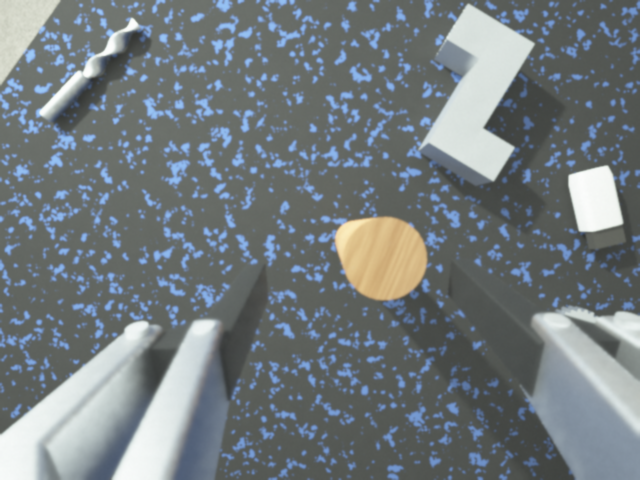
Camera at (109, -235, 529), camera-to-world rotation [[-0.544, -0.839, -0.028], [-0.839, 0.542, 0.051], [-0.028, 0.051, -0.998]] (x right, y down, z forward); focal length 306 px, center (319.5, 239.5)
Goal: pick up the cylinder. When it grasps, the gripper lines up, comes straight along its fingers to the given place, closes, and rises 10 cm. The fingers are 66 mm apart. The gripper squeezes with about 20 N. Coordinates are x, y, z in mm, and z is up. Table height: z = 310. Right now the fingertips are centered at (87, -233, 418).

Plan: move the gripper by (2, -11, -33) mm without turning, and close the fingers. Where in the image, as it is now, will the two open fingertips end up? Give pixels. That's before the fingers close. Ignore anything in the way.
(299, 253) and (440, 249)

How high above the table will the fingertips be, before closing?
75 mm

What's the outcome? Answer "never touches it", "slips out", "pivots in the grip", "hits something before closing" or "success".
success

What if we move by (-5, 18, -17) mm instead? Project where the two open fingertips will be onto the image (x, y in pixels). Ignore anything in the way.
(245, 306) and (401, 303)

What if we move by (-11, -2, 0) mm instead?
(287, 303) and (469, 299)

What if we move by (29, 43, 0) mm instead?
(128, 276) and (305, 272)

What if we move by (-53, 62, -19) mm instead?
(225, 448) and (375, 447)
